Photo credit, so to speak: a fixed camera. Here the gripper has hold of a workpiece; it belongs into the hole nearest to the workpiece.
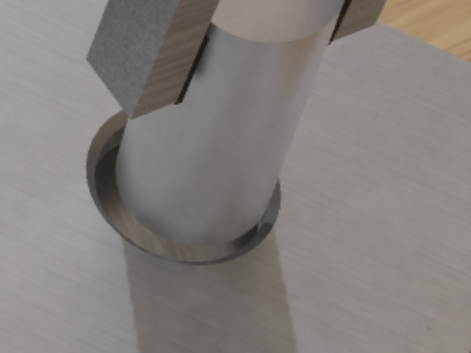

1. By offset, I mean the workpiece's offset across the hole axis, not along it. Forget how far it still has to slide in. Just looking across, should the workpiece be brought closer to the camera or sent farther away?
farther away
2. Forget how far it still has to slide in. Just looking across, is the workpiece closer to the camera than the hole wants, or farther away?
closer
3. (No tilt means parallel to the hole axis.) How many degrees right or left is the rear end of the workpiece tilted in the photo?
2° left.
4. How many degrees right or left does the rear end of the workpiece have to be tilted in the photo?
2° right.
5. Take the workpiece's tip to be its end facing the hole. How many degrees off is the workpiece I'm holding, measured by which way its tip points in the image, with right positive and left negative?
2°
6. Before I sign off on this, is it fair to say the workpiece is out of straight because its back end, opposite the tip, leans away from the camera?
No
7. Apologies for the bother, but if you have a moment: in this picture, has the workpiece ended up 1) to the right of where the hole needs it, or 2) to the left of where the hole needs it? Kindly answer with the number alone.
1
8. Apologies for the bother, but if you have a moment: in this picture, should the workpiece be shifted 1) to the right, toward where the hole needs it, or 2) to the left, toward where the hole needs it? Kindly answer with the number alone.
2
